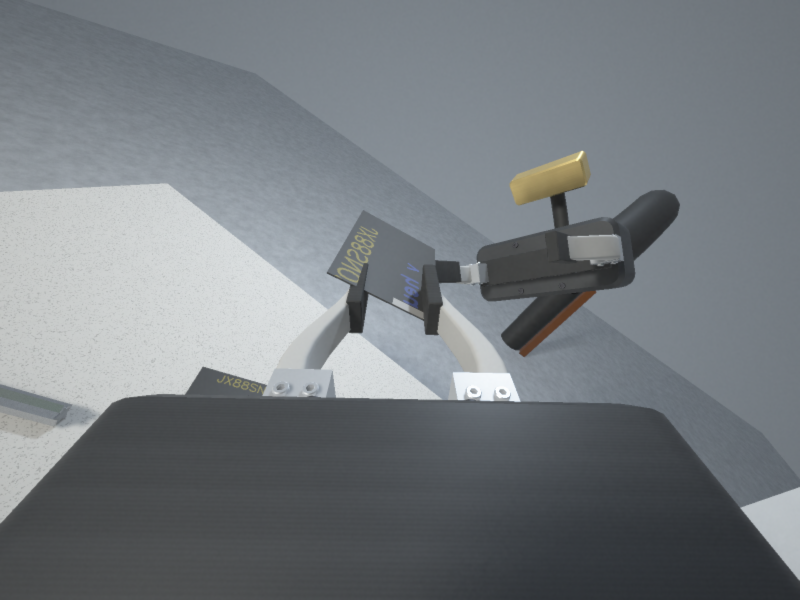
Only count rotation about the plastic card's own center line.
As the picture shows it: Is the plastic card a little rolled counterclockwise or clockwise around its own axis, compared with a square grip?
Clockwise
